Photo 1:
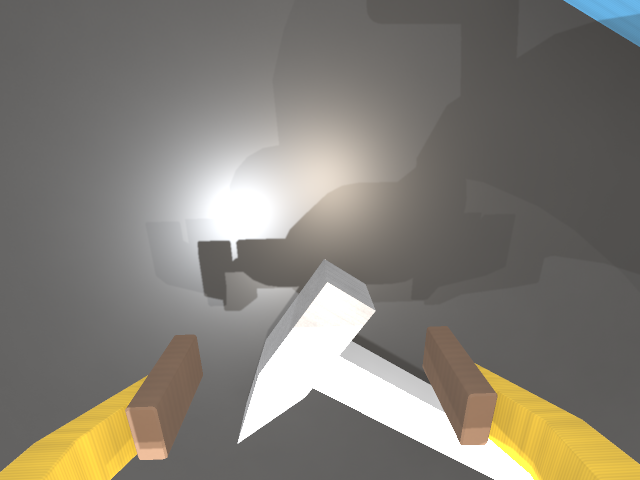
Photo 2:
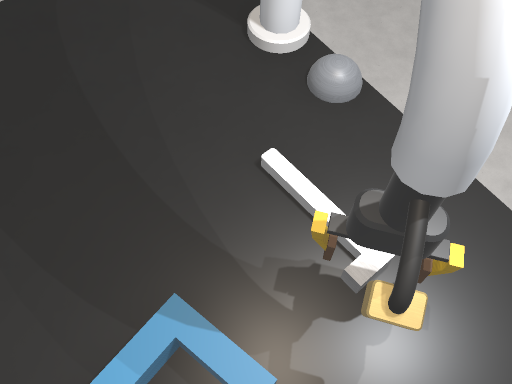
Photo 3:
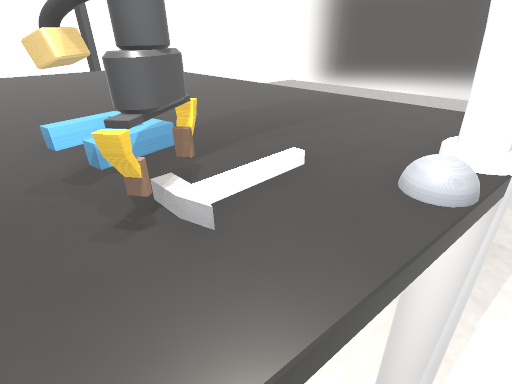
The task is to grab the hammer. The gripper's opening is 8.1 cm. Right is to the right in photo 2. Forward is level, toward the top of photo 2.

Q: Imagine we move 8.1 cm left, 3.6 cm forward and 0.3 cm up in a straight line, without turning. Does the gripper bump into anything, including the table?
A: No
